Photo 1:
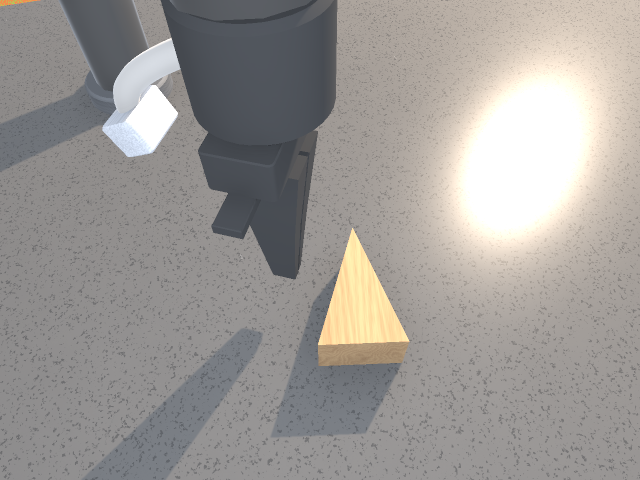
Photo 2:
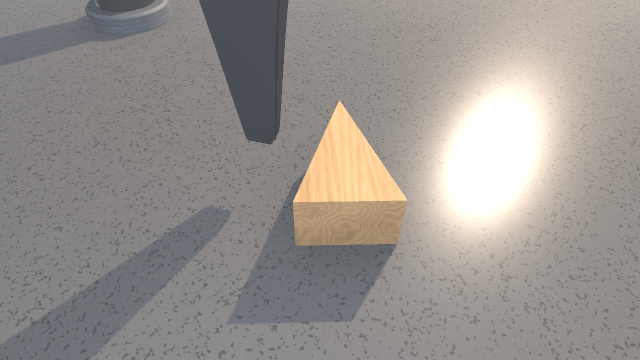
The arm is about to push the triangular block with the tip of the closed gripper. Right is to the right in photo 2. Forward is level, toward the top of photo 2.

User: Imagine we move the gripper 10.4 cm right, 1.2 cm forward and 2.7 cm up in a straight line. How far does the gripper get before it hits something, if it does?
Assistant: All the way
